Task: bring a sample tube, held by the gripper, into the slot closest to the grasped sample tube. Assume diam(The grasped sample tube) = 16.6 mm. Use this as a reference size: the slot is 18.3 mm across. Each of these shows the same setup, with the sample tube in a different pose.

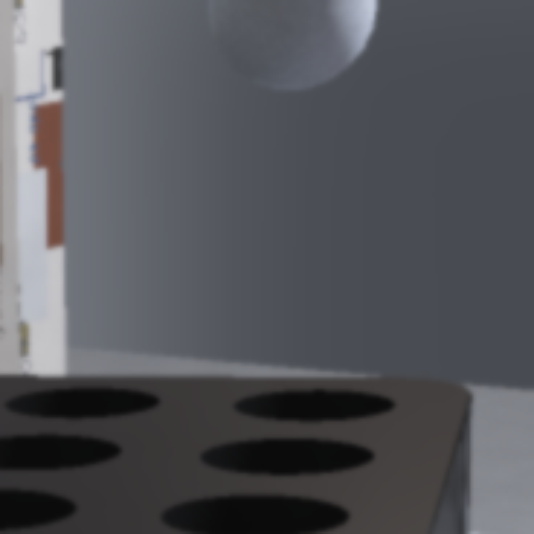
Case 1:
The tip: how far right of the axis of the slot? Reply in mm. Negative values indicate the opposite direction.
0.0
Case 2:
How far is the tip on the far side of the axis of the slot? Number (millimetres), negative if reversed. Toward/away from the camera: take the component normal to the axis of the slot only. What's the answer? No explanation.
0.0
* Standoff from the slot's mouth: 38.8 mm

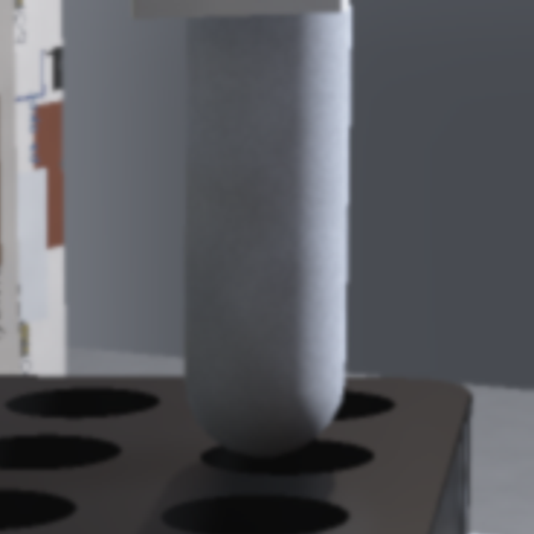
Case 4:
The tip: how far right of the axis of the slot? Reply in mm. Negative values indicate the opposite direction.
-2.4
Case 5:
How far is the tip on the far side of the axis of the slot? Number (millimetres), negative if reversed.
0.6
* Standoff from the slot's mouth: 0.2 mm

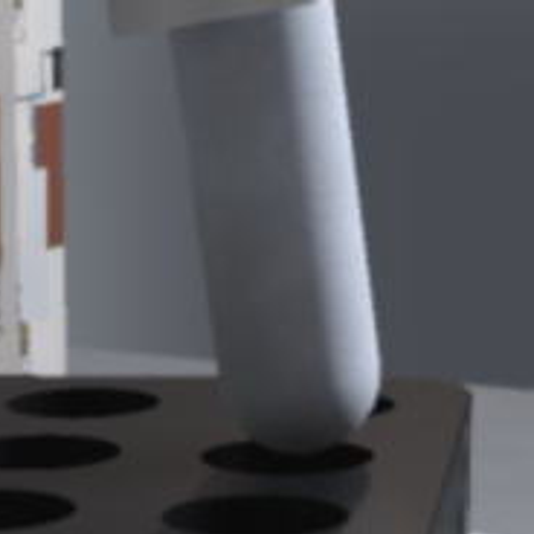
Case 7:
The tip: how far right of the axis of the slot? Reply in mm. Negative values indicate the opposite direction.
2.3
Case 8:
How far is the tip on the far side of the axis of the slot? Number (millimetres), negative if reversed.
1.5
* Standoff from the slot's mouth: 0.4 mm

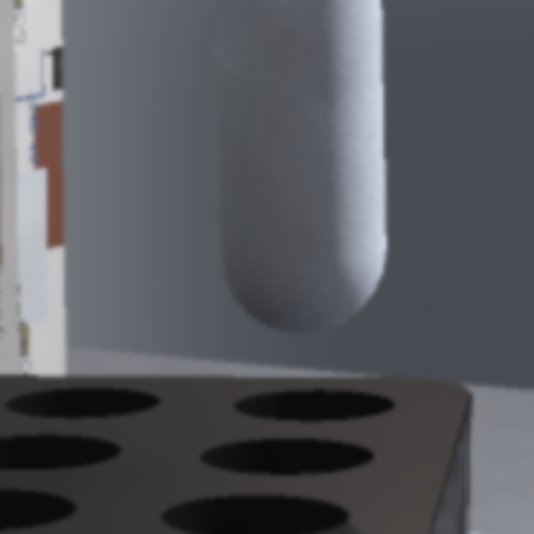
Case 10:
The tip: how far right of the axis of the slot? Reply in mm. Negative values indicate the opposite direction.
1.7
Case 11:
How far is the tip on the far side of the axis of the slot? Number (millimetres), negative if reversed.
-2.8
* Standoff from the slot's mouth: 14.1 mm

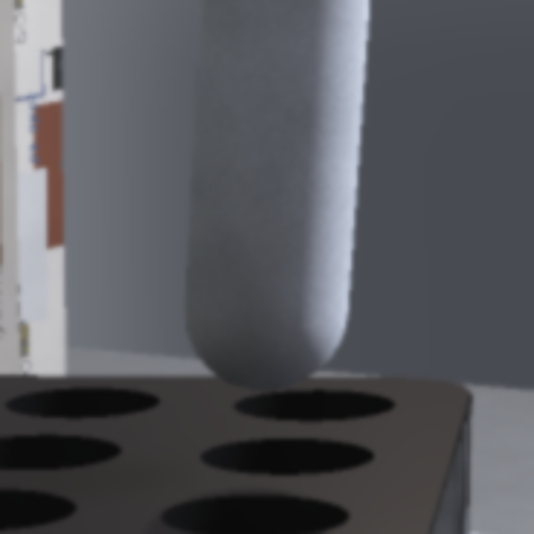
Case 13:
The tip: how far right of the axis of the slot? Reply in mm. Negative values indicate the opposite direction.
-2.8
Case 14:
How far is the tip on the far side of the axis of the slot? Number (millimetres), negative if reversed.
-3.9
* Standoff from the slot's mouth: 8.3 mm

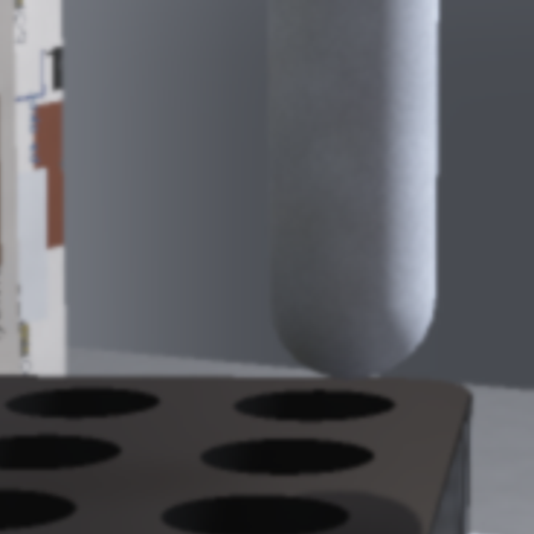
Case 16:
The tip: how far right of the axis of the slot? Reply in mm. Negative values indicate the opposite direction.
6.5
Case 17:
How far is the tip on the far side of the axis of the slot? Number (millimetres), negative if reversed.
-4.3
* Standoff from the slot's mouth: 9.3 mm

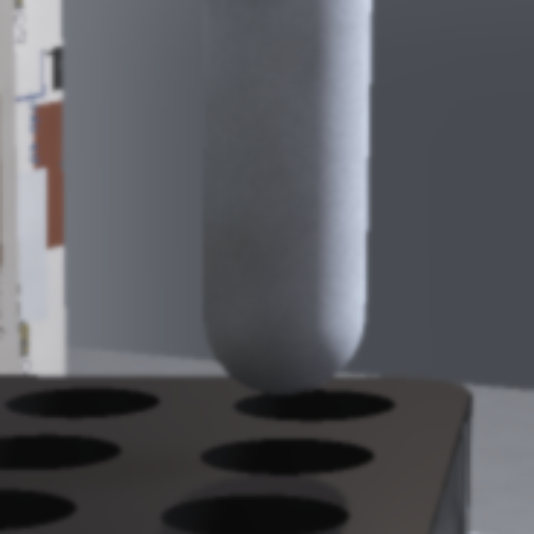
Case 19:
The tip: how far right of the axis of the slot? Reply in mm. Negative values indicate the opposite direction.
-0.5
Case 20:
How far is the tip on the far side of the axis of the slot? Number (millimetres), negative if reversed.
0.2
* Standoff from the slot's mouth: 7.0 mm

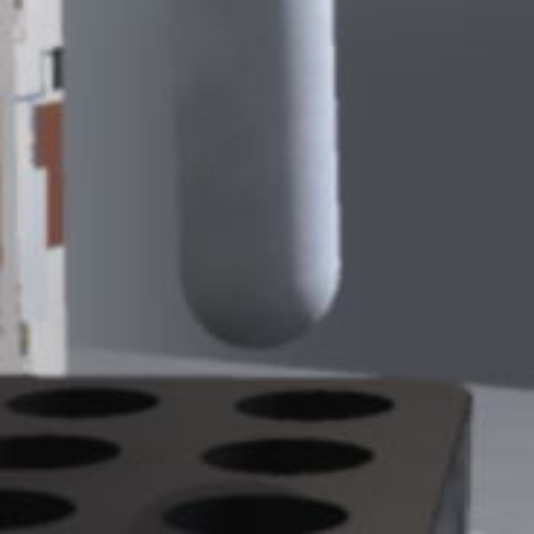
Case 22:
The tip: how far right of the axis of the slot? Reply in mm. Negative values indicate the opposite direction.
-2.8
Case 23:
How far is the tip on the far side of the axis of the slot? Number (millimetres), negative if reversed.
4.3
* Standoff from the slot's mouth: 11.2 mm
